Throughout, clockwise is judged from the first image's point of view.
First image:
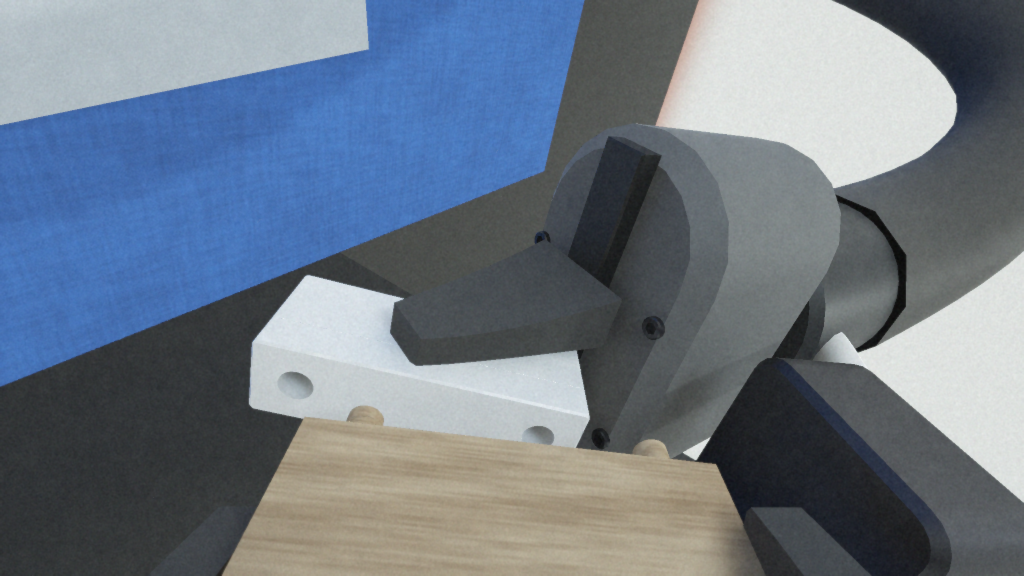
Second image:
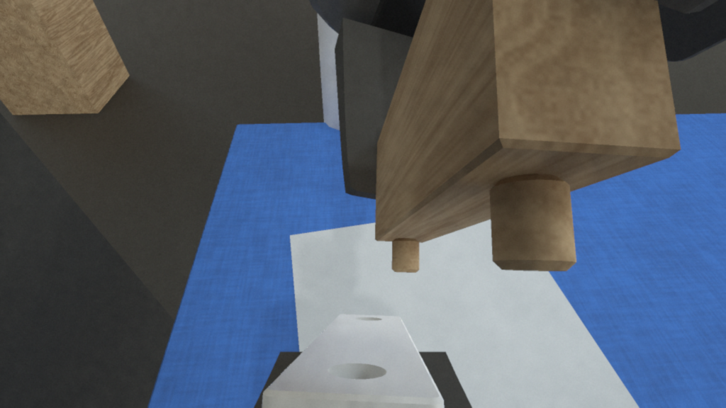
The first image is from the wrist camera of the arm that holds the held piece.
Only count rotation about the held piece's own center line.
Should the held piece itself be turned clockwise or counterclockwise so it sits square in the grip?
Counterclockwise
